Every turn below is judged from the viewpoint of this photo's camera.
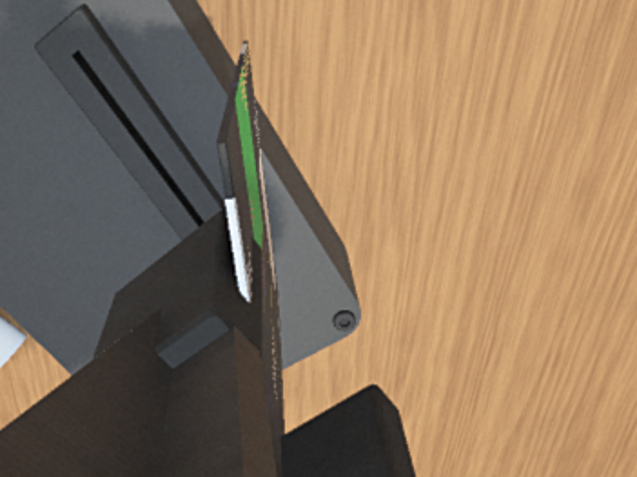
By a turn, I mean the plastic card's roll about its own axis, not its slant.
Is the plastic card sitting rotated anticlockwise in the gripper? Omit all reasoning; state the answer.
No
